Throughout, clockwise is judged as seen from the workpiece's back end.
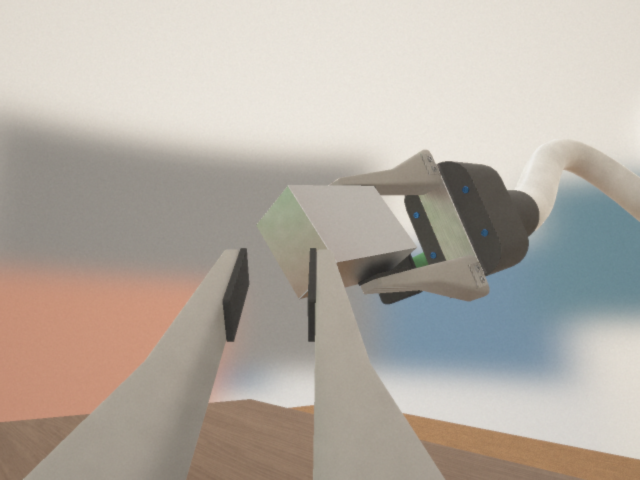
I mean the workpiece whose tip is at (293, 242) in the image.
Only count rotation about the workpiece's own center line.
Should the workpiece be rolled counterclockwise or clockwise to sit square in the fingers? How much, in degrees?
14.5 degrees counterclockwise

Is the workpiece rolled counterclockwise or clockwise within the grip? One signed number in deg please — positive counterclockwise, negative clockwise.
-14.5
